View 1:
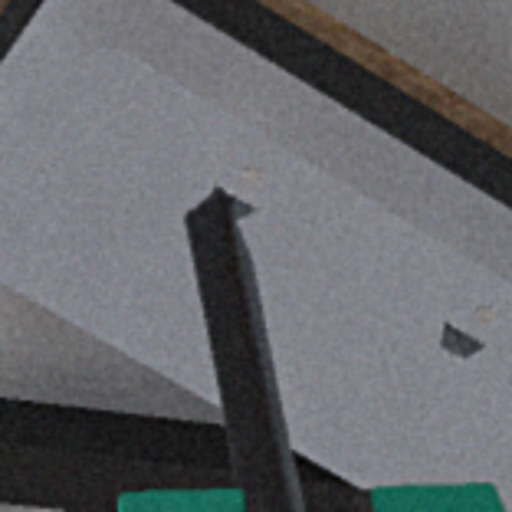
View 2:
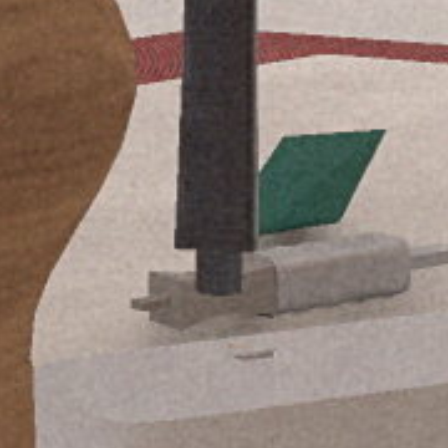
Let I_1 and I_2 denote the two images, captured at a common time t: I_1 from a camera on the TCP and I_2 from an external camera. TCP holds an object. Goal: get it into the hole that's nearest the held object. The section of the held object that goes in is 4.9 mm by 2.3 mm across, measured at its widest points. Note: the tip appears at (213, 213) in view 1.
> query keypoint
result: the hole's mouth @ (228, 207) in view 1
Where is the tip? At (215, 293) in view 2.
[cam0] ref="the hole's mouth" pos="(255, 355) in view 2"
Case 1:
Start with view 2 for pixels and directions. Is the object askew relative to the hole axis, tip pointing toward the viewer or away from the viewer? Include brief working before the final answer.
Tip at (215, 293)
20 mm back along its center line: (219, 98)
If it were straight, that would be at (210, 99)
The difference has a component of 0.9 px away from the viewer
At about 1.4 px/mm, that's 0.9 / 1.4 = 0.6 mm
Its rear end leans asin(0.6 / 20) = 2° that way, so its tip points toward the viewer
So: Toward
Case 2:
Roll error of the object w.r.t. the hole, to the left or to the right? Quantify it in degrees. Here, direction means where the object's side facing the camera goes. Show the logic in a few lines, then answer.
Across its tip, its midline runs from (193, 292) to (238, 294)
Matched to the hole, that would run from (194, 295) to (237, 292)
So it's rolled about 36° to the left
So: Left, 36°
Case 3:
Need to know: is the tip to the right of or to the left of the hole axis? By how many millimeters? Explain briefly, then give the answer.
Tip at (215, 293), hole at (255, 355)
Gap along the axis ≈ 6.6 mm
Pushed straight in, it lands at (217, 355)
Its miss has a component of 37.6 px to the left
Scale that way ≈ 9.74 px/mm
Offset = 37.6 / 9.74 = 3.9 mm
So: Left, 3.9 mm
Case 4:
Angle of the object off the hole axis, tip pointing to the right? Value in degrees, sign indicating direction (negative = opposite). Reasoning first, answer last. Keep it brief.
Tip at (215, 293)
20 mm back along its center line: (219, 98)
If it were straight, that would be at (210, 99)
The difference has a component of 9.2 px to the right
At about 9.96 px/mm, that's 9.2 / 9.96 = 0.9 mm
Its rear end leans asin(0.9 / 20) = 3° that way, so its tip points to the left
So: -3
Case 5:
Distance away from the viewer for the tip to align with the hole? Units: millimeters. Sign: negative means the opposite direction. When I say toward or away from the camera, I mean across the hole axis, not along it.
-0.2
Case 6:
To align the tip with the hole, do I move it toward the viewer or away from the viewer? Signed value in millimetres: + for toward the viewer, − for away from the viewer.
0.2
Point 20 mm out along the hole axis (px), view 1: (244, 330)
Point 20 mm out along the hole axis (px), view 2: (250, 163)
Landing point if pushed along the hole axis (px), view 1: (209, 177)
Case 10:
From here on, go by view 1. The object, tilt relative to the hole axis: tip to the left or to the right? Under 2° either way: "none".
Left
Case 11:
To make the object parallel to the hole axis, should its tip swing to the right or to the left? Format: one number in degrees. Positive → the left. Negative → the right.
-3
